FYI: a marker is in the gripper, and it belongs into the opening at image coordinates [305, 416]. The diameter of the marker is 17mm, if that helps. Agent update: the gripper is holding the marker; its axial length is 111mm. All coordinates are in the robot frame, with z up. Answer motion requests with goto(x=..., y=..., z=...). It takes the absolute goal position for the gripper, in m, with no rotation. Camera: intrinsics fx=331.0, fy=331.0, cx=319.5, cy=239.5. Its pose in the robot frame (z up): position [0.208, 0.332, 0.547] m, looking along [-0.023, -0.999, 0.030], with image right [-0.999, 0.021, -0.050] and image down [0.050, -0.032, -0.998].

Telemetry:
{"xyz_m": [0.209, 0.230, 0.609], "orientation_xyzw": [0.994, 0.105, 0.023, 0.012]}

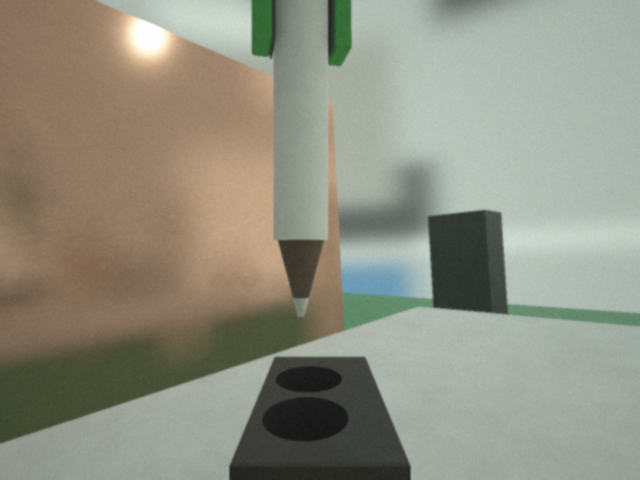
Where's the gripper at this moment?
[0.209, 0.230, 0.609]
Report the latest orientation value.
[0.994, 0.105, 0.023, 0.012]
